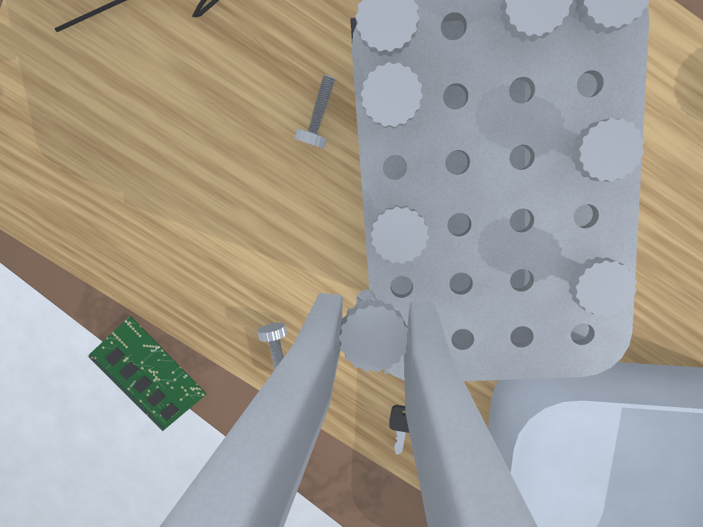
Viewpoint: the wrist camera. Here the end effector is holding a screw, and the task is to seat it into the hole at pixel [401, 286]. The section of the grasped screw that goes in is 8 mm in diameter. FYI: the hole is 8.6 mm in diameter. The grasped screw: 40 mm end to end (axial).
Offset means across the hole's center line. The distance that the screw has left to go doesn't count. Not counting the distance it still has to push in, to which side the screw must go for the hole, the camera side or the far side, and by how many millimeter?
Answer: To the camera side, 2.5 mm.
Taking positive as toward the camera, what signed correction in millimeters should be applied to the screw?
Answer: +2.5 mm
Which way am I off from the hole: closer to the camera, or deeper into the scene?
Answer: Deeper into the scene.
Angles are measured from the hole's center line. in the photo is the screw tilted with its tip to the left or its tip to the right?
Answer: left
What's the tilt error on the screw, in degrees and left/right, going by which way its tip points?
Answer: 5° left
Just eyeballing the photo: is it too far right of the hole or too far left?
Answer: It's too far left.
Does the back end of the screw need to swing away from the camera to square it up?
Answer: Yes
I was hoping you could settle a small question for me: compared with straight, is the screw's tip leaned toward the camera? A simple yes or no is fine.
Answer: No
